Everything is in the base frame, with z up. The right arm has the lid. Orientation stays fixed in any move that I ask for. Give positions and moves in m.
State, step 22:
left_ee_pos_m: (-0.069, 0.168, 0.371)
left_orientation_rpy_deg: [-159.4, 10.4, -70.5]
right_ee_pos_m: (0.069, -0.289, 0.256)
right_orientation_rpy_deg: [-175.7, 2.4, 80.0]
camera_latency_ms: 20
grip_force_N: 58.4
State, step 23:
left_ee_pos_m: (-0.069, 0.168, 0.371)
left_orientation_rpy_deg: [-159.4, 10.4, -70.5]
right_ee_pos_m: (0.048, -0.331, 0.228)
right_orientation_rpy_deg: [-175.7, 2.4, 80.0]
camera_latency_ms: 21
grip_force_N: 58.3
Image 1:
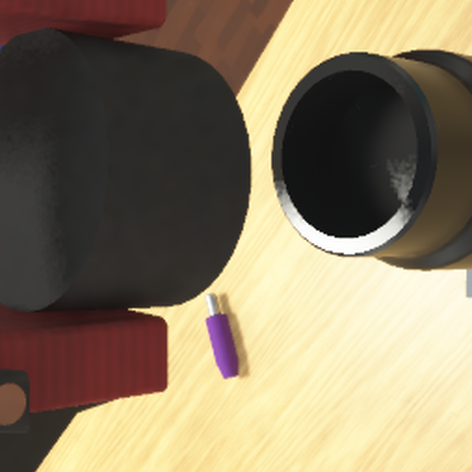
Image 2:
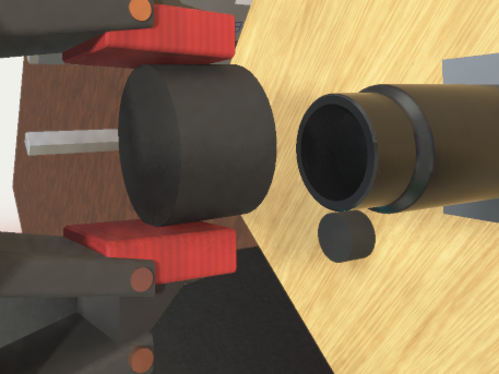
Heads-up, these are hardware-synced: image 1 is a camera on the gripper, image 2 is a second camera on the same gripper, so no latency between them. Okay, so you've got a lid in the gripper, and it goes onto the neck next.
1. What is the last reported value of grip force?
58.3 N
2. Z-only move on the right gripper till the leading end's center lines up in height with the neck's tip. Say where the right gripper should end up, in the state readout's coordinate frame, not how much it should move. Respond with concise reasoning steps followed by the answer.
Now at (0.048, -0.331, 0.228)
Move by (0.000, 0.000, -0.034)
x: 0.048 + 0.000 = 0.048
y: -0.331 + 0.000 = -0.331
z: 0.228 - 0.034 = 0.194
=> (0.048, -0.331, 0.194)
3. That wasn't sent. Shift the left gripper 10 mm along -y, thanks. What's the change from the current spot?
(0.000, -0.010, 0.000)
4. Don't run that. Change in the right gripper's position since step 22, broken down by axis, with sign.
(-0.021, -0.042, -0.028)
